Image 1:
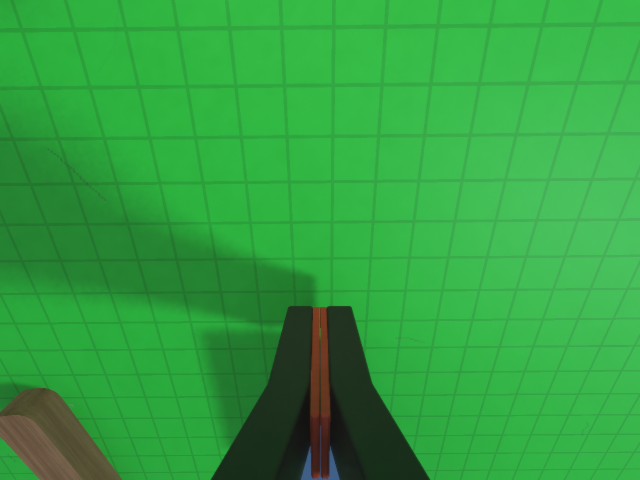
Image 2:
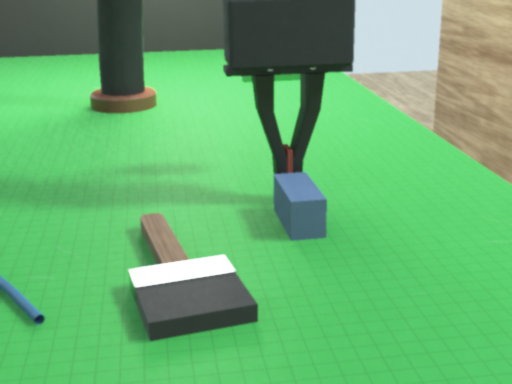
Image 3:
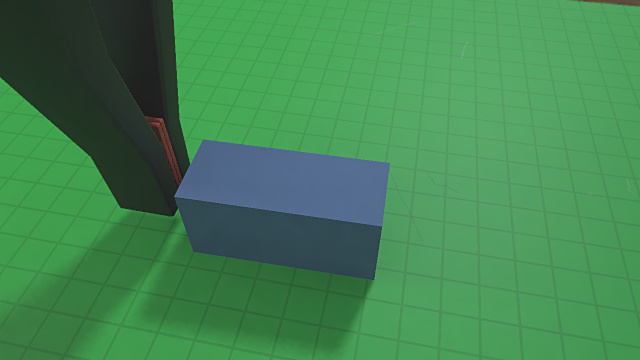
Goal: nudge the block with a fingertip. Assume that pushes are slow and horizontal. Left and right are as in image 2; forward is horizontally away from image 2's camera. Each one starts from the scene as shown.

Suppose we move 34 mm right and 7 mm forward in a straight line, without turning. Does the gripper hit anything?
No.

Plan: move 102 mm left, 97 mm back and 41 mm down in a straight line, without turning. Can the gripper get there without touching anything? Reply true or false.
false

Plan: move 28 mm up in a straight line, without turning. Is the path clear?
Yes.
